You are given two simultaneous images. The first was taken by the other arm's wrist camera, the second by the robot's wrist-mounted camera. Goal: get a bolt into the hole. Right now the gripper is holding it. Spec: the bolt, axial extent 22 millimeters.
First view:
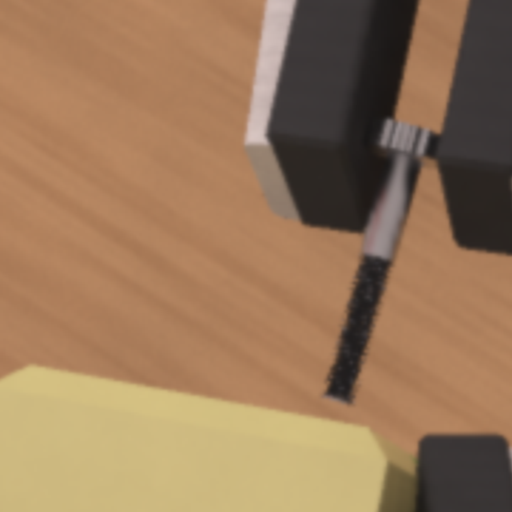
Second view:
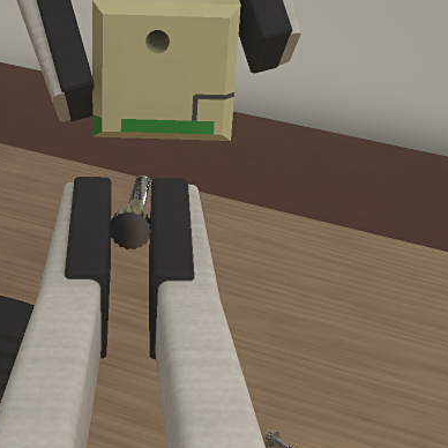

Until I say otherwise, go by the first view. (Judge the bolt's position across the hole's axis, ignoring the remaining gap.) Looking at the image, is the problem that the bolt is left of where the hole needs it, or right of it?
It's right of it.
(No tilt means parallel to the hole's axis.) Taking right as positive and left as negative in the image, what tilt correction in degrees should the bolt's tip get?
4°
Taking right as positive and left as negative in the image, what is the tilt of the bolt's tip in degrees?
-4°
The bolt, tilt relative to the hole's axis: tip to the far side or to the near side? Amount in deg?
Far side, 3°
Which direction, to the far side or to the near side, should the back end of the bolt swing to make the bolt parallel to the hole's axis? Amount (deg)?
Far side, 3°
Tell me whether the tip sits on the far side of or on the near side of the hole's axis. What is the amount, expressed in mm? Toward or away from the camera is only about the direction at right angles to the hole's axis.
Far side, 25.5 mm
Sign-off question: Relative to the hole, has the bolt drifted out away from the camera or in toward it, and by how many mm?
Out away from the camera, 25.5 mm
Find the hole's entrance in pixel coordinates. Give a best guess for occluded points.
x=232, y=407
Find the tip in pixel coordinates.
x=337, y=401
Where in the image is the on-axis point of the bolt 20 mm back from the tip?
x=406, y=152
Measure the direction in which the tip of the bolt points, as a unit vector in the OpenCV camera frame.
[-0.27, 0.96, 0.03]
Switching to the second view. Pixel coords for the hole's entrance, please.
x=157, y=41
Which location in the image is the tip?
x=142, y=182
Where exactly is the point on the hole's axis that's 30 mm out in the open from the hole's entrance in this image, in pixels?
x=157, y=96
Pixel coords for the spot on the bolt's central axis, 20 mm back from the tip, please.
x=131, y=226
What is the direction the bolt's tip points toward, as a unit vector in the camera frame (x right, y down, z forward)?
[0.09, -0.42, 0.90]
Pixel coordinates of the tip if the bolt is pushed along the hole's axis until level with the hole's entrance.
x=143, y=174
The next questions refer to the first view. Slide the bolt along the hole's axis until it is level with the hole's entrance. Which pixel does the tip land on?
x=328, y=446
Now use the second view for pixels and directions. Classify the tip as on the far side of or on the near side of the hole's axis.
Far side
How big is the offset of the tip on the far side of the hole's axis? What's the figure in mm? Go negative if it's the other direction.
26.4
